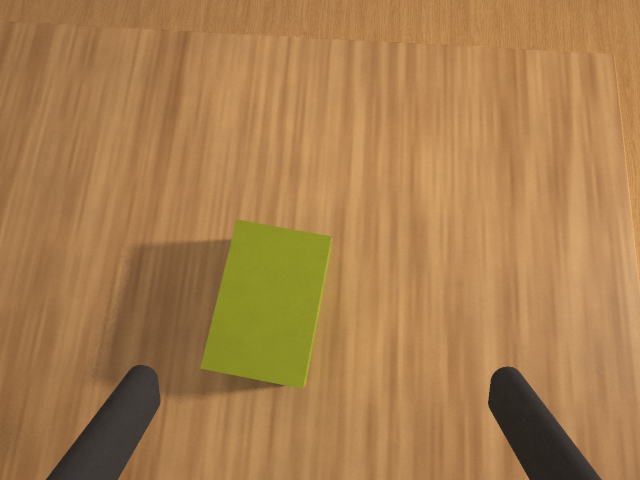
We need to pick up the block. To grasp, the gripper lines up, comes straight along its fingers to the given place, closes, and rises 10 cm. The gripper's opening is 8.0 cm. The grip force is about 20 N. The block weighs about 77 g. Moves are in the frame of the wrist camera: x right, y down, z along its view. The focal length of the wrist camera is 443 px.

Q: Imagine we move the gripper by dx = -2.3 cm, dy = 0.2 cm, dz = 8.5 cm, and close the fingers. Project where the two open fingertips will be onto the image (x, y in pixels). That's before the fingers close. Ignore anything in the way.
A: [178, 326] and [360, 326]

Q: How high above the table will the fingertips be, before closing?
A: 1.8 cm

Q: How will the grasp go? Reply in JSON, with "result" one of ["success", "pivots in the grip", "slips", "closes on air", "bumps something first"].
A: {"result": "success"}

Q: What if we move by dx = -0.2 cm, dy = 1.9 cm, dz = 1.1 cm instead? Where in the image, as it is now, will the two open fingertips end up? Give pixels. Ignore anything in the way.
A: [169, 439] and [463, 441]

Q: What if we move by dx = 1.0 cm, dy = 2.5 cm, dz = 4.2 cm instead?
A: [235, 418] and [469, 420]

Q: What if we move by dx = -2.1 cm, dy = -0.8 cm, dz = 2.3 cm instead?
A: [119, 332] and [387, 333]

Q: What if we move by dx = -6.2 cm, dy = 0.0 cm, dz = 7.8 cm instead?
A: [81, 324] and [270, 325]

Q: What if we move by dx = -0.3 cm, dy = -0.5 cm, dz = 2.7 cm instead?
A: [184, 340] and [444, 341]

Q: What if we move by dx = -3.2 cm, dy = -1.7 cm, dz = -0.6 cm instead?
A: [13, 321] and [356, 322]

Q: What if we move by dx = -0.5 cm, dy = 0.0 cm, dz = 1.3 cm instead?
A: [159, 369] and [449, 370]
